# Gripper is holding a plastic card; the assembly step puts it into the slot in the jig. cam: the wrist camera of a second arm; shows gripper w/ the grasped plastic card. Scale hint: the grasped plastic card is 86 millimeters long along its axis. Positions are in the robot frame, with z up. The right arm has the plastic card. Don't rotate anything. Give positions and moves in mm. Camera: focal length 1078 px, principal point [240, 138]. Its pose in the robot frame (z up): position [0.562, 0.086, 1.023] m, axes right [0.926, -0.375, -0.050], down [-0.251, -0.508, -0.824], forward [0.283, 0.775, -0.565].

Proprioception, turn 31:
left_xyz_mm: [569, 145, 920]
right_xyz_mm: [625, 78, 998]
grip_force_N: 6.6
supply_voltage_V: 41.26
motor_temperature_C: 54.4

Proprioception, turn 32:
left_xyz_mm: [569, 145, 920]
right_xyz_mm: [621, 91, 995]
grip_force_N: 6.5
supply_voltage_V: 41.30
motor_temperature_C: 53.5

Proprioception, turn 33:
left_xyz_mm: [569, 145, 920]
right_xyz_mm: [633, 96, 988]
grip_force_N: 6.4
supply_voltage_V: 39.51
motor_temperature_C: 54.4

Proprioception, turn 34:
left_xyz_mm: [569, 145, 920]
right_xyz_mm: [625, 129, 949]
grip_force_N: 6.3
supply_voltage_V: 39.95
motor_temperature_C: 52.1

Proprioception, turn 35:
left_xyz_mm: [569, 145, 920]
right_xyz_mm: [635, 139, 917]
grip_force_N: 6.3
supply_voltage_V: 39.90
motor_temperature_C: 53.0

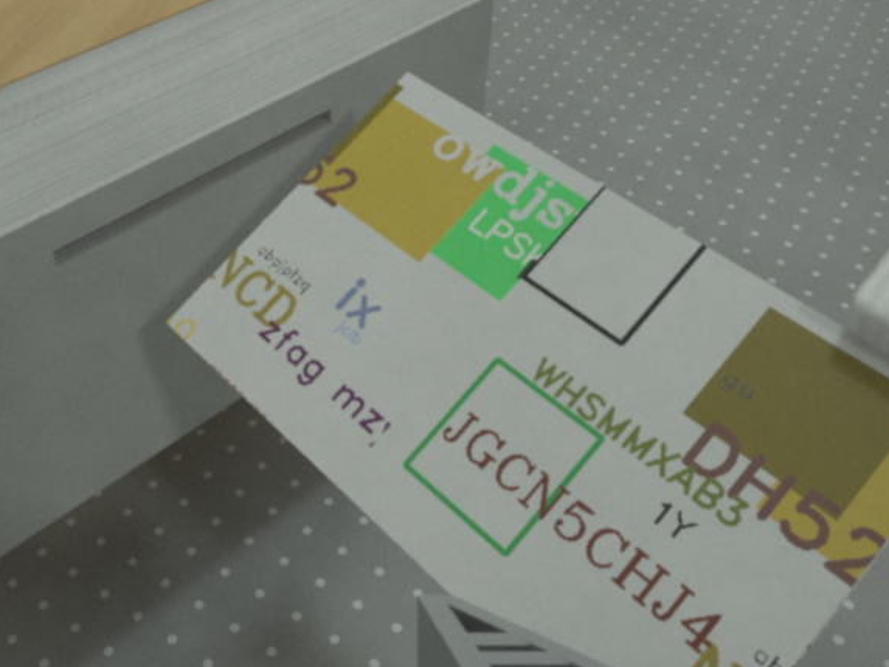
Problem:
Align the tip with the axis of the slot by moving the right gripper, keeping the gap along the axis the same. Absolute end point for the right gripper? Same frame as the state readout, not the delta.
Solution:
[630, 137, 914]
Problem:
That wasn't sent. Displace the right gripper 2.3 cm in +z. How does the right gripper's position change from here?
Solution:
[0, 0, 23]
